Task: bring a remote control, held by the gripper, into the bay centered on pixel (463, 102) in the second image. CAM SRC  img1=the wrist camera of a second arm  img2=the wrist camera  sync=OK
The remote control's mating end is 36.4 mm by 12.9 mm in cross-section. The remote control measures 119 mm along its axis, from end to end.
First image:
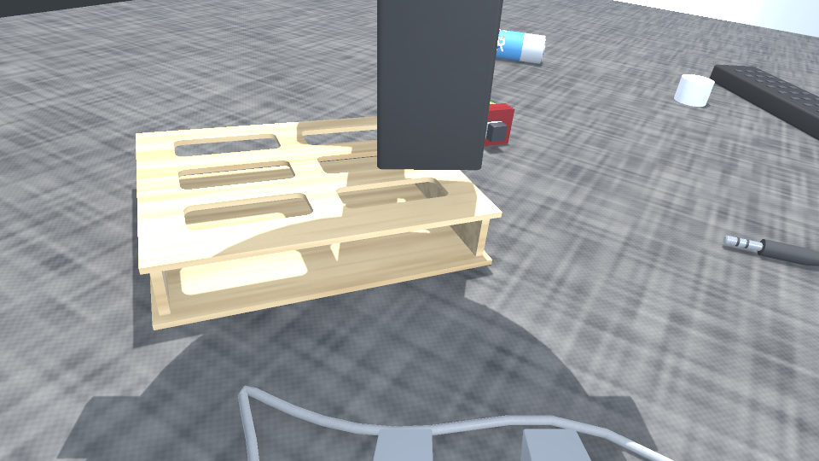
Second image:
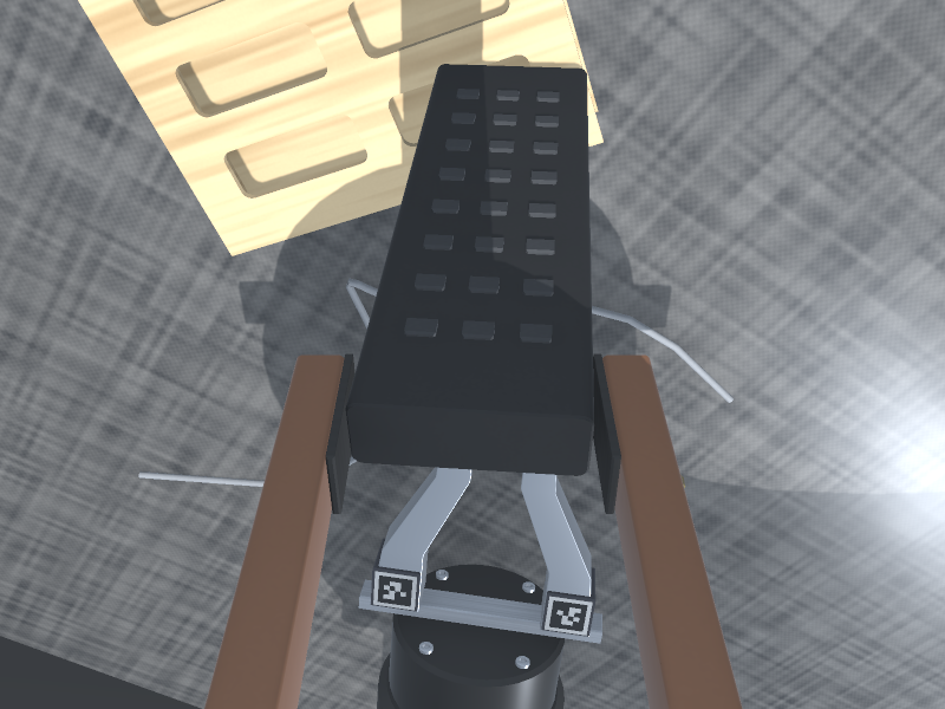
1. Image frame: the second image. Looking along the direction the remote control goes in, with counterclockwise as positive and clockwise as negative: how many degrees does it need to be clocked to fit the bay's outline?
20°

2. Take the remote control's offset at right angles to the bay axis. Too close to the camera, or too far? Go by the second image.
Too close.

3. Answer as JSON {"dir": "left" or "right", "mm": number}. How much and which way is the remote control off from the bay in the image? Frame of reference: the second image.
{"dir": "right", "mm": 12}

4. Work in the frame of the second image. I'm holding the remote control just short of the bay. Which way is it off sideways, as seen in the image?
Right.

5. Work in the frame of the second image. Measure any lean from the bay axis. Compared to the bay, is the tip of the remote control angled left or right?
Right.

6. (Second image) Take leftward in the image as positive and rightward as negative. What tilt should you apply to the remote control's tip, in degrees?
3°

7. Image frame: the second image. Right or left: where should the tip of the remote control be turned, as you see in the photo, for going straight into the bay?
left

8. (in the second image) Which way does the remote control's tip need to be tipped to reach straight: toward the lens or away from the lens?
Away from the lens, by 3°.

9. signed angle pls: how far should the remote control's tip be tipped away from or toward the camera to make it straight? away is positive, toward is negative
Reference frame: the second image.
+3°

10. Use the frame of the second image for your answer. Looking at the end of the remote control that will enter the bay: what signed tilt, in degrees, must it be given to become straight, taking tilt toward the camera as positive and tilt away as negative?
-3°
